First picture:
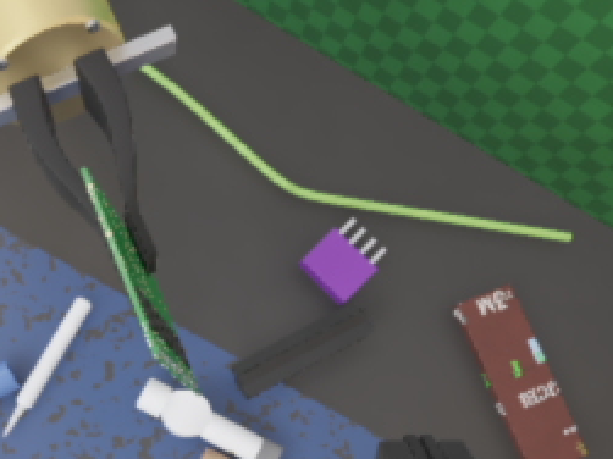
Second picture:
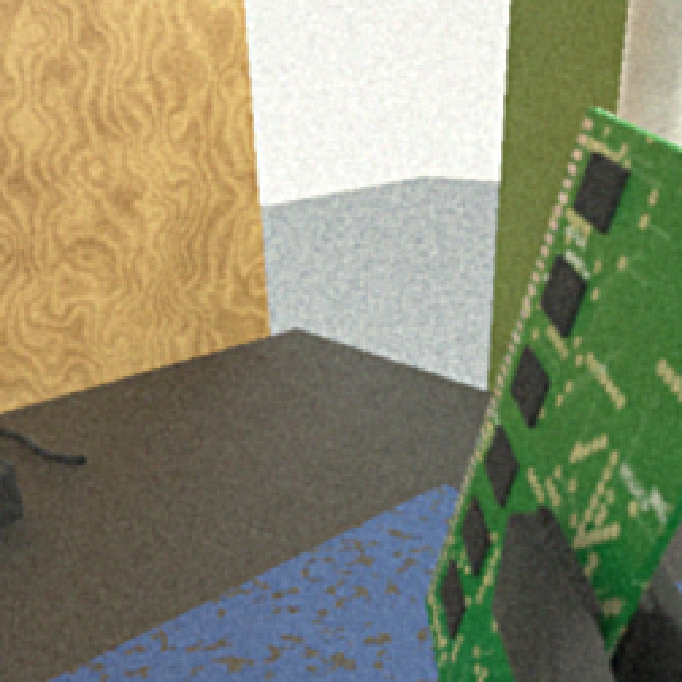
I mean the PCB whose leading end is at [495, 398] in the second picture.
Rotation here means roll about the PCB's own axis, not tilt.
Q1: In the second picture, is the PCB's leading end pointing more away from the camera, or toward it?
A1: Away

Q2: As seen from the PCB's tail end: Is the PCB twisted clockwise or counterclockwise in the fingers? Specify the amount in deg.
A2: Clockwise, 9 degrees

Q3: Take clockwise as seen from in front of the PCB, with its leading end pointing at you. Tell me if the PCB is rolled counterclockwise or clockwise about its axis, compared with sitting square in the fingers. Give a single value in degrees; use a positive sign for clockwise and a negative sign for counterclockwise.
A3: -9

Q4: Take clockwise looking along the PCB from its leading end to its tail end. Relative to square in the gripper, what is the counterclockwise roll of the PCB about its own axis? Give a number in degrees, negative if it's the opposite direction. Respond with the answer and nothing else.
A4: 9

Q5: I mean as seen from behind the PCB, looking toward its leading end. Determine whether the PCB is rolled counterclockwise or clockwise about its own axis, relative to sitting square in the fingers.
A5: Clockwise
